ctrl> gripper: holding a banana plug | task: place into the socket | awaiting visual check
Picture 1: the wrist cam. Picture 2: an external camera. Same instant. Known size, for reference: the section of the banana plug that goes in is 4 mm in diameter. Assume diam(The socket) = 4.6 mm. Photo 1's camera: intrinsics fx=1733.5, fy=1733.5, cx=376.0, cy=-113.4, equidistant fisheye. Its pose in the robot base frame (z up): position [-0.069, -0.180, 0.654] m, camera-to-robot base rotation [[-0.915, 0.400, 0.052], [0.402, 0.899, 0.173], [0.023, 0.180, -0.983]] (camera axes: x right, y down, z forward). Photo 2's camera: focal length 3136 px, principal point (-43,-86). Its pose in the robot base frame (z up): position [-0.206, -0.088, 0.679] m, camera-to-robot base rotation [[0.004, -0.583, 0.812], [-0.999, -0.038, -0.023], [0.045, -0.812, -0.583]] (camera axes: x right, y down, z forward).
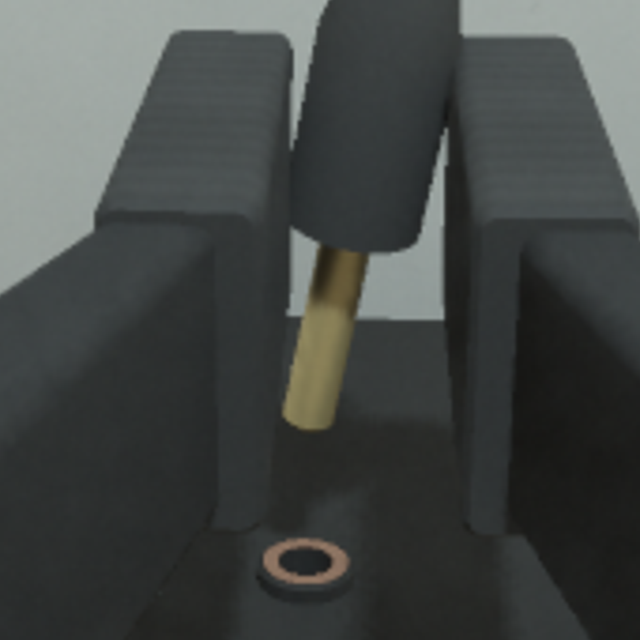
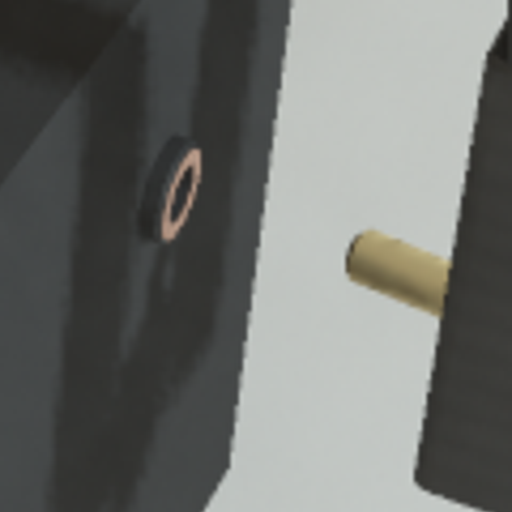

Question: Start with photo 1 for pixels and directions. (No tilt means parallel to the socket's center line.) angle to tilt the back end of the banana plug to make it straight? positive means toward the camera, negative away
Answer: -4°
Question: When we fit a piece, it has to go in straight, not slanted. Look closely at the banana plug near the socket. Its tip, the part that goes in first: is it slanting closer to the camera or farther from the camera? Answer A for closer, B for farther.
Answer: B
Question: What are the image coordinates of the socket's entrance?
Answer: (305,561)
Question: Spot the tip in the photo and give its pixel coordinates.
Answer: (306,422)
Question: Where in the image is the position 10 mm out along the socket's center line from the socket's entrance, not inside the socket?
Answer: (308,456)
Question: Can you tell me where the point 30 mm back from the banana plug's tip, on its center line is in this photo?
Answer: (382,72)
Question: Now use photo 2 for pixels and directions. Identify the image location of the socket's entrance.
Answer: (181,194)
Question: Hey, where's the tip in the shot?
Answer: (354,251)
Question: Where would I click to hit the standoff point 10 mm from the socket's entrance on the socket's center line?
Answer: (311,239)
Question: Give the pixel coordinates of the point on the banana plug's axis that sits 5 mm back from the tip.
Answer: (417,278)
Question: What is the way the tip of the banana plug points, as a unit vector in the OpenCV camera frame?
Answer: [-0.82, -0.31, 0.48]
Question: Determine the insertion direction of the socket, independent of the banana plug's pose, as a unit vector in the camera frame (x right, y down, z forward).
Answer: [-0.90, -0.29, 0.33]
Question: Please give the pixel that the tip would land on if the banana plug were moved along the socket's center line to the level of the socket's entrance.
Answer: (182,192)
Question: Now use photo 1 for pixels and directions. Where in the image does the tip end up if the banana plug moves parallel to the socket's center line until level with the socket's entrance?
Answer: (303,561)
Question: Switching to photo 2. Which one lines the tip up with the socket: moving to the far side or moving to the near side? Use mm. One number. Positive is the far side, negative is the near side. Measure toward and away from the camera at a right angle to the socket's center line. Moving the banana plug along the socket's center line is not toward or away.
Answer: -0.2
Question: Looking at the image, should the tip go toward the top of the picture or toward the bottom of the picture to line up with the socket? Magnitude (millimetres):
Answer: Down, 0.1 mm
